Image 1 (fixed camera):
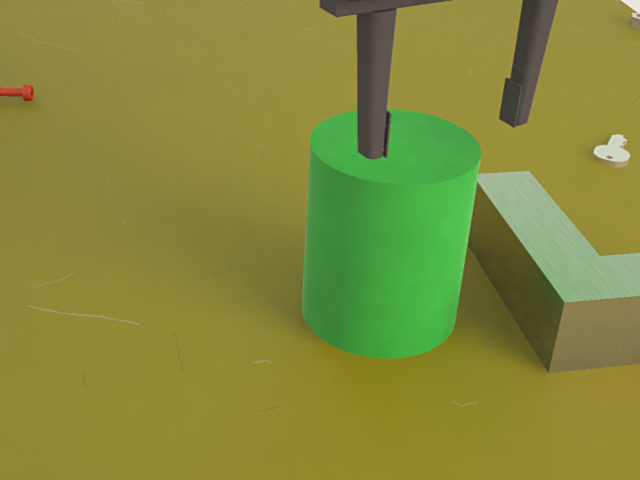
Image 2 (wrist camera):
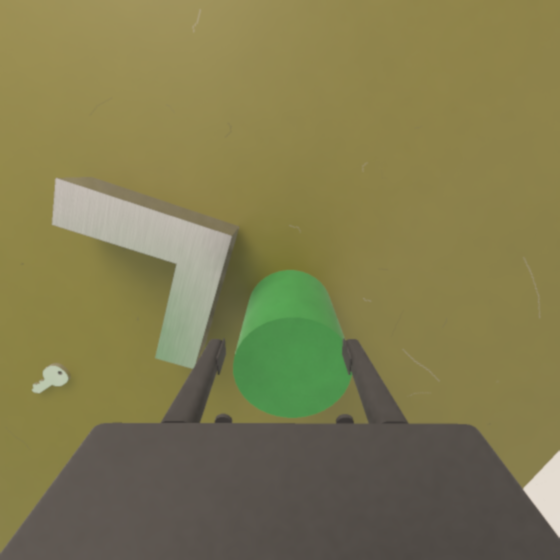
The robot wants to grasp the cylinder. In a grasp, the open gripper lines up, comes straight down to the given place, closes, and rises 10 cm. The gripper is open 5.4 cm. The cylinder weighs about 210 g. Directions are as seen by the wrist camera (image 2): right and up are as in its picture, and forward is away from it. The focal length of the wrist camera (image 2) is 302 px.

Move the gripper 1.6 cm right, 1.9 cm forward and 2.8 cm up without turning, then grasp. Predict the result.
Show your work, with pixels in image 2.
Open fingertips: (263, 285) and (365, 285)
Their height above the table: 5.9 cm
Way in: clear.
Between the pads: nothing. They close 0.6 cm to the side of it.
Answer: The fingers miss it, and close on air.
